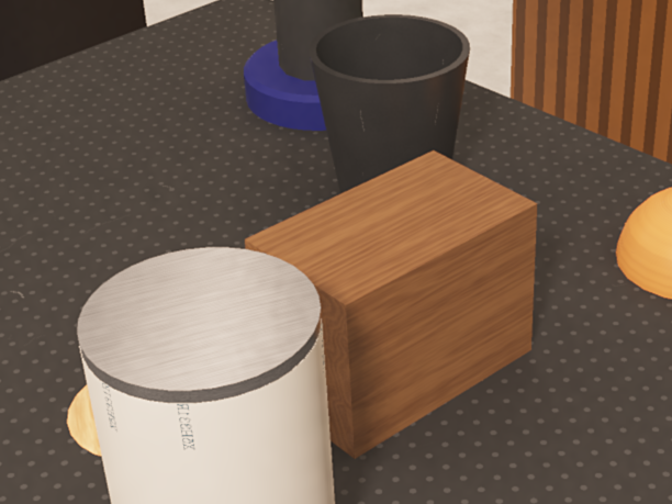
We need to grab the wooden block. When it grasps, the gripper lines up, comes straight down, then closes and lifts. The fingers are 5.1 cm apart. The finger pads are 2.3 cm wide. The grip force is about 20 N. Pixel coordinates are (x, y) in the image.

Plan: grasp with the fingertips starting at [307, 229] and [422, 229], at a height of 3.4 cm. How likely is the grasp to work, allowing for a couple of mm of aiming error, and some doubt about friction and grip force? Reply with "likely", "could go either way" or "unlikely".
unlikely
